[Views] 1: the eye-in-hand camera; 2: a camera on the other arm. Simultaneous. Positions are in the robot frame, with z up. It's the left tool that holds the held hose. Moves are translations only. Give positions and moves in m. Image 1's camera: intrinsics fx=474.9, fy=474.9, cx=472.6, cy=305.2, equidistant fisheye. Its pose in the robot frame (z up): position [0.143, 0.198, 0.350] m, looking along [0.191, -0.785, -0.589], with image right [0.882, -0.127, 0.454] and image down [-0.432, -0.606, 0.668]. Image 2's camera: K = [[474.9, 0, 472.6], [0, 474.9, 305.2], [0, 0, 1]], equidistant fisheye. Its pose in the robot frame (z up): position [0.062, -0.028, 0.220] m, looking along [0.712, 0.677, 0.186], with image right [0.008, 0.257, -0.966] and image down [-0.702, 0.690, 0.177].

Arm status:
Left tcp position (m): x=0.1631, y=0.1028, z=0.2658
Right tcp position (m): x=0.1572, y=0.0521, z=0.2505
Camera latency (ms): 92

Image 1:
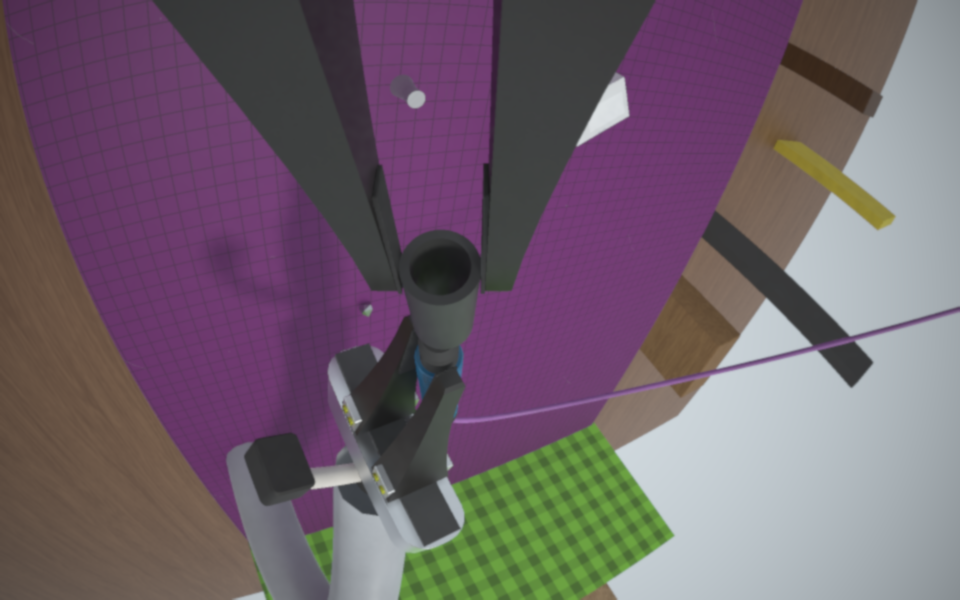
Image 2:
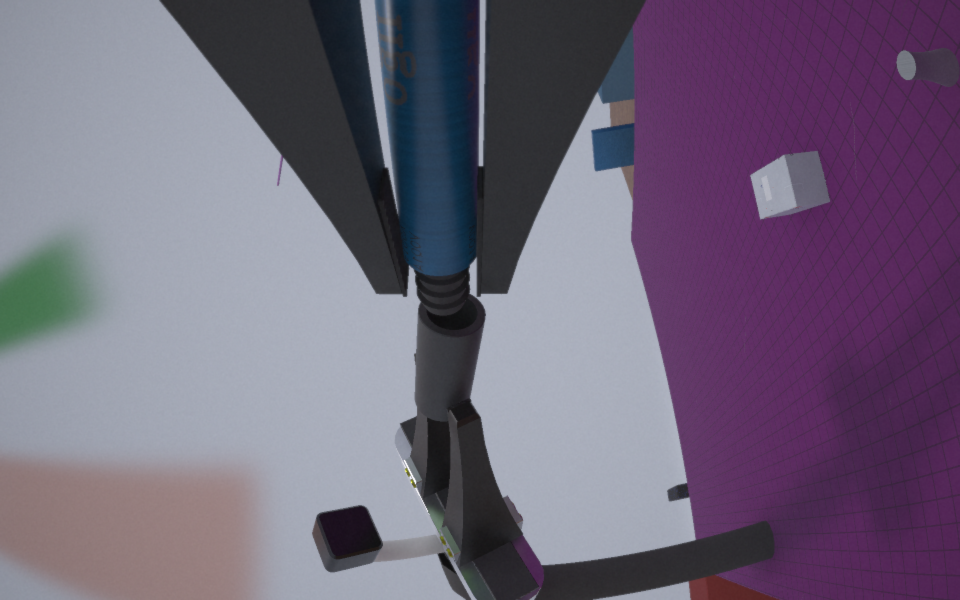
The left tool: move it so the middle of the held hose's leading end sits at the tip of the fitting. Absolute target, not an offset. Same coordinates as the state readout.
x=0.1597, y=0.0945, z=0.2656

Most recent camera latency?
92 ms
